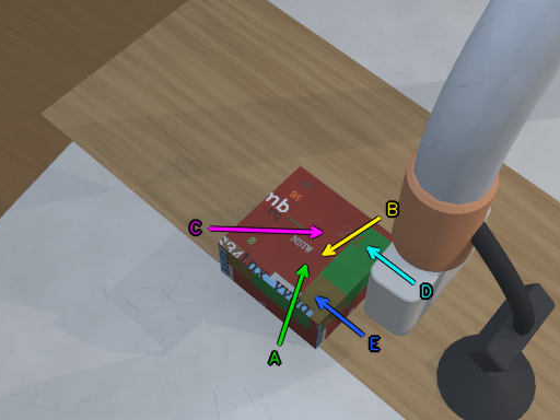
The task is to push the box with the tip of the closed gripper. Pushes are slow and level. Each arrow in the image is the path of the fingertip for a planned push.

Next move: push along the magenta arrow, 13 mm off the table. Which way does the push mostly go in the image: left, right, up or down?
right

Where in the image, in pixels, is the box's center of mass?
[308, 256]

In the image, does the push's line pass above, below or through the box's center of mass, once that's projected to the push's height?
Above it

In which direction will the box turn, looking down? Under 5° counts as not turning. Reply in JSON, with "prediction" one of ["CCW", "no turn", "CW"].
{"prediction": "CW"}
